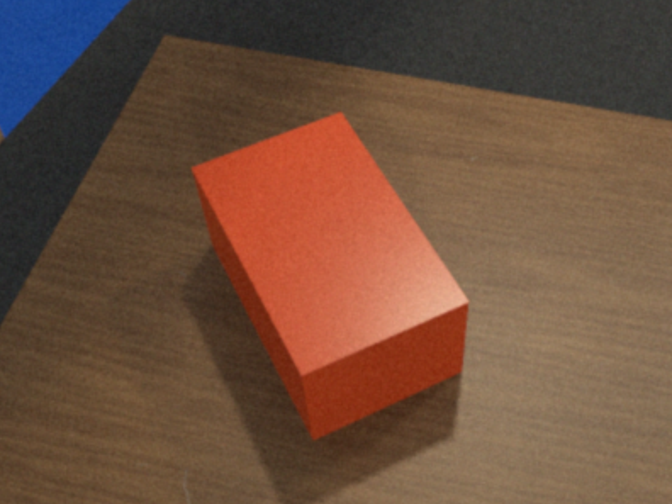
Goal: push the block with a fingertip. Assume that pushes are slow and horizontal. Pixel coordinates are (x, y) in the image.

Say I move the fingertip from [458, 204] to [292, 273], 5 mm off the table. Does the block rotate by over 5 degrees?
Yes.
